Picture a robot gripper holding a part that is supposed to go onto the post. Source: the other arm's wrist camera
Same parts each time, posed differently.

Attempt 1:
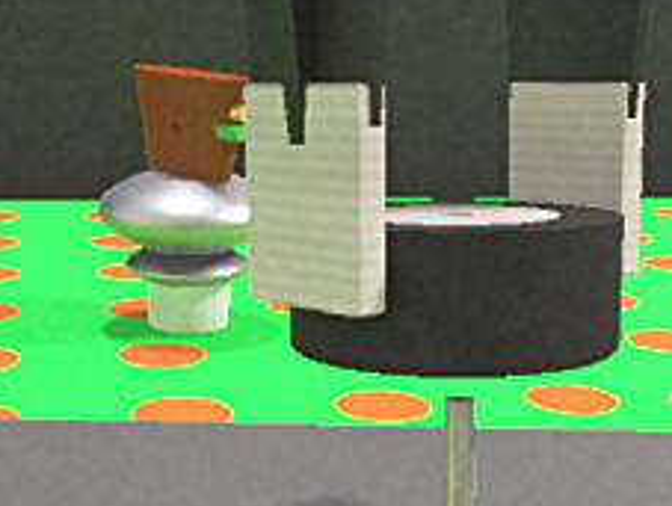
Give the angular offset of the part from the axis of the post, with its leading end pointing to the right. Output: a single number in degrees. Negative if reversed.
0
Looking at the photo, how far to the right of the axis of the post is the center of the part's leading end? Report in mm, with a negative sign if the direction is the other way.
-1.2

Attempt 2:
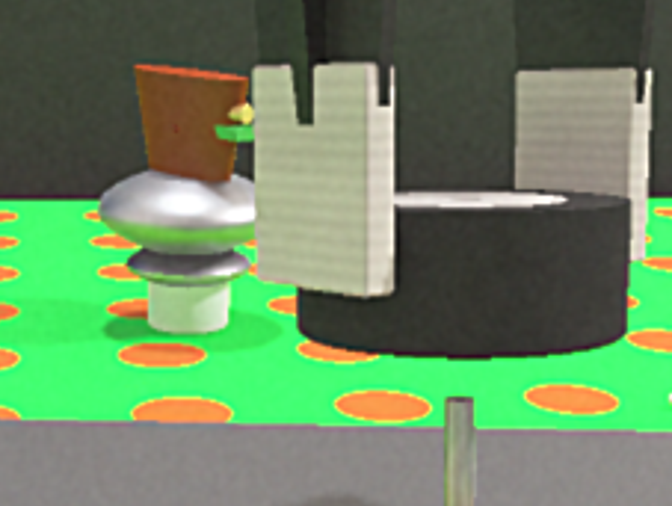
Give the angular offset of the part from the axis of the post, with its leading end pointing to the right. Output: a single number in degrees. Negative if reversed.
0
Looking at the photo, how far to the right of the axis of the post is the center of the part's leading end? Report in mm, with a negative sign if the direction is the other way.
0.0

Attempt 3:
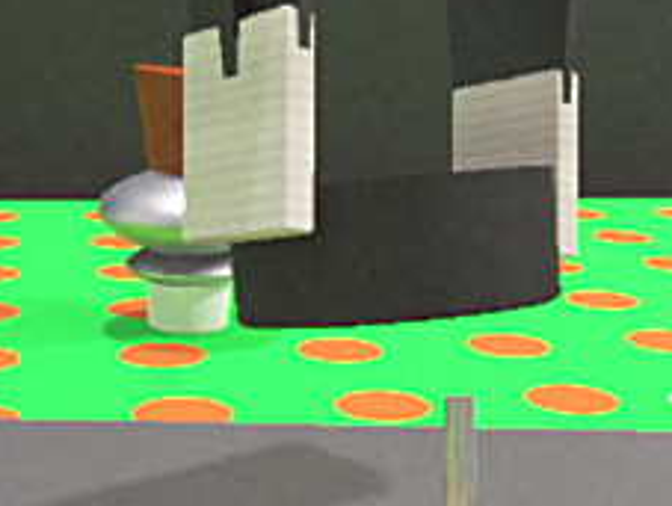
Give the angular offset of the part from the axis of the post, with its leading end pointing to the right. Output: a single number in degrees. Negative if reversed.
5
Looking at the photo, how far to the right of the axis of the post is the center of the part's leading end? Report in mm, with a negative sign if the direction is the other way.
-10.3

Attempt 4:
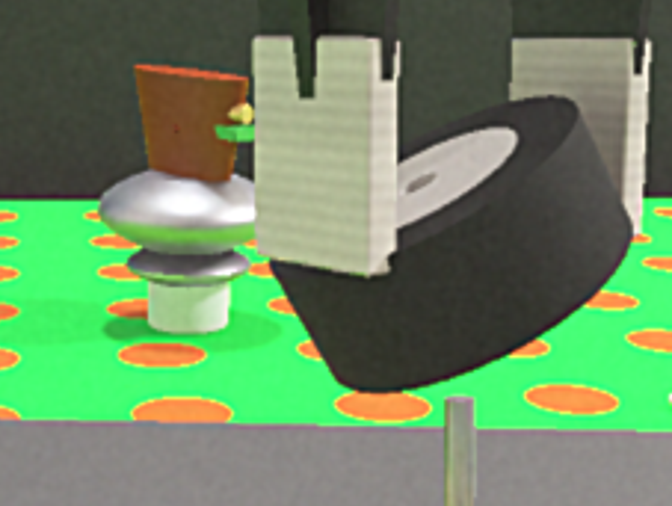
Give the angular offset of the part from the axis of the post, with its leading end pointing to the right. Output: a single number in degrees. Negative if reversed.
26
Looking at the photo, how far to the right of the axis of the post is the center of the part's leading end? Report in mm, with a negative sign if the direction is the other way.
3.0

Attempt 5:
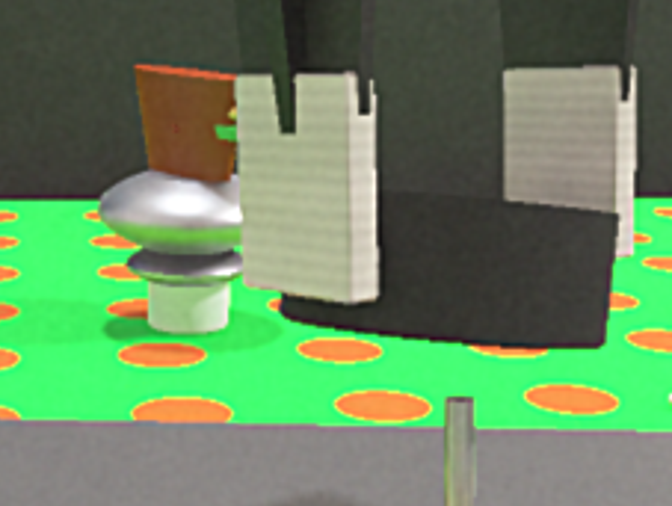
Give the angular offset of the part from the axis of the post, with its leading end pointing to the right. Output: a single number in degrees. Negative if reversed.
-5
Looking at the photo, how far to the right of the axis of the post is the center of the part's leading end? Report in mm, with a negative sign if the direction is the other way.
-3.3
